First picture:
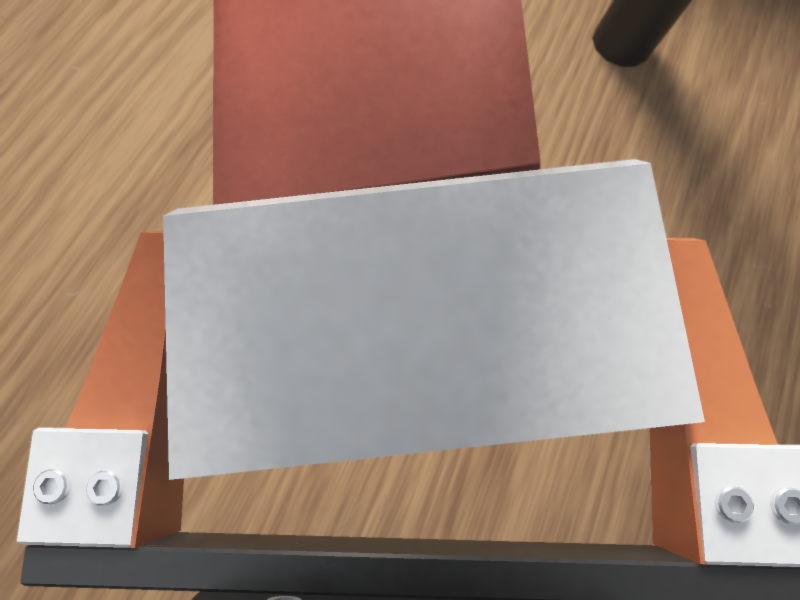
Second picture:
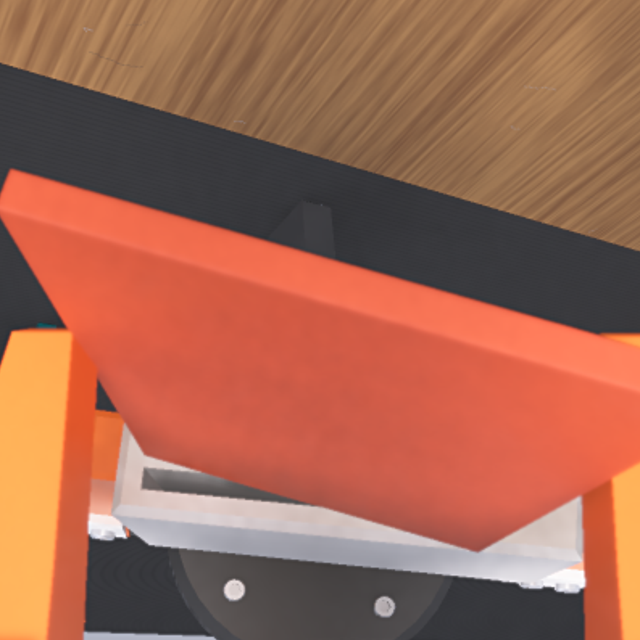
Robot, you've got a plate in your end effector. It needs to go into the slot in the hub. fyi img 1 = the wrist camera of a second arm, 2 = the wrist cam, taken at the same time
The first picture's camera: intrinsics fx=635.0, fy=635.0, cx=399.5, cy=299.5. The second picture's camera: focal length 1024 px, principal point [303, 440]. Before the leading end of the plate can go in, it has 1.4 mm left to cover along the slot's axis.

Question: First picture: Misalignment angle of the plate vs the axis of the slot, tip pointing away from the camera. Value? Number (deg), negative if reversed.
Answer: 0.2
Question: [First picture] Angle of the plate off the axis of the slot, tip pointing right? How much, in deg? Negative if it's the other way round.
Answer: -2.5
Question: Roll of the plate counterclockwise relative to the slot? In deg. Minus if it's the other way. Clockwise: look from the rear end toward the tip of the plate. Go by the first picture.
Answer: -10.4
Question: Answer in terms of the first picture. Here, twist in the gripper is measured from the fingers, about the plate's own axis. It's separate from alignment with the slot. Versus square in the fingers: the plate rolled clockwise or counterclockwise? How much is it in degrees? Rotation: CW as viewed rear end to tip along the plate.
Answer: Clockwise, 15.2°
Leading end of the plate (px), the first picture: [371, 191]
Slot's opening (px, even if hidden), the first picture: [371, 198]
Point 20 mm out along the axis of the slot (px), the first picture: [361, 94]
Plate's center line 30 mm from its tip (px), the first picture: [362, 37]
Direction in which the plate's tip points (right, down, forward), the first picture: [0.06, 0.97, -0.22]
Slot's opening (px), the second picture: [313, 495]
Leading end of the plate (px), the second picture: [313, 494]
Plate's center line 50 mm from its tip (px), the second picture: [329, 424]
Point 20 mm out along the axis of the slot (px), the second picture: [312, 472]
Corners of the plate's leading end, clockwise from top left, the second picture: [151, 436], [482, 533], [477, 553], [144, 455]
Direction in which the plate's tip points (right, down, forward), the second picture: [-0.03, 0.22, 0.98]
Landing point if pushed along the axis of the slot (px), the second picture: [313, 495]
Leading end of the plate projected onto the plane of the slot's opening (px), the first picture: [371, 198]
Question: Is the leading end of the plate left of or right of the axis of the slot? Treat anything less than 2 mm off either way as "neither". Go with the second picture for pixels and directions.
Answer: neither
